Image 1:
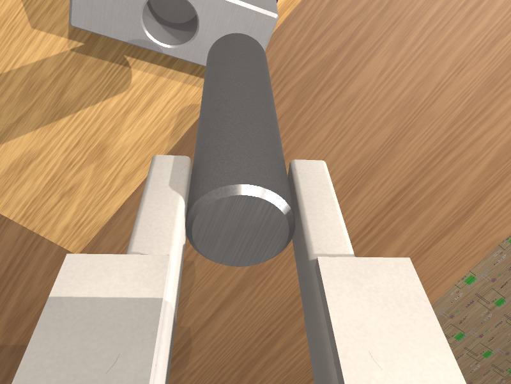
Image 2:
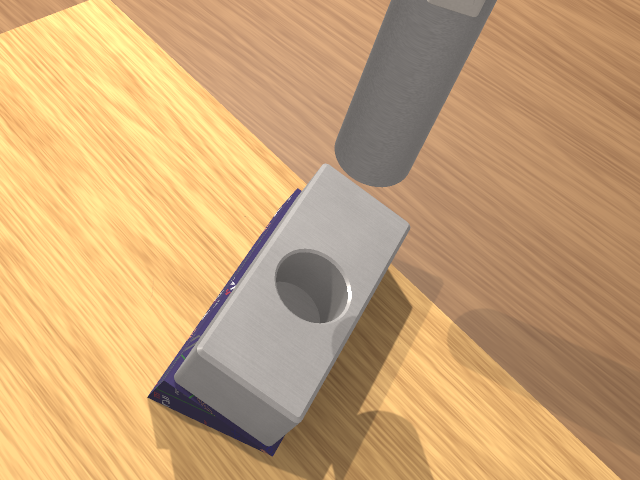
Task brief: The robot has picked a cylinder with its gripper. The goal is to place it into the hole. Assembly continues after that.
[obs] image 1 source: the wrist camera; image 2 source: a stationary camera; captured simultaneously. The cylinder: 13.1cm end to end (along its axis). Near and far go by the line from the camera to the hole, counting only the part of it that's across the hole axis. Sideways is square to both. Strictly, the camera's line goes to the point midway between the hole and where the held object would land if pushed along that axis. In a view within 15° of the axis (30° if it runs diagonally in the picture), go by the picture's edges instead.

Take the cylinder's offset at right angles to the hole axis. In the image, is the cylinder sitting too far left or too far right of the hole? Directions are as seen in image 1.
Right
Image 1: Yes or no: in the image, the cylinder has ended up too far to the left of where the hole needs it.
No
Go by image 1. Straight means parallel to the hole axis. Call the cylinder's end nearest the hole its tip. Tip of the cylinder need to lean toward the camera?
Yes
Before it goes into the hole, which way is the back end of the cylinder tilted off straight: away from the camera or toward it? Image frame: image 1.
The back end is tilted 11° toward the camera.
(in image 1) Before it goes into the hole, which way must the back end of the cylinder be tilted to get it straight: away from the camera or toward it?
The back end must be tilted 11° away from the camera.
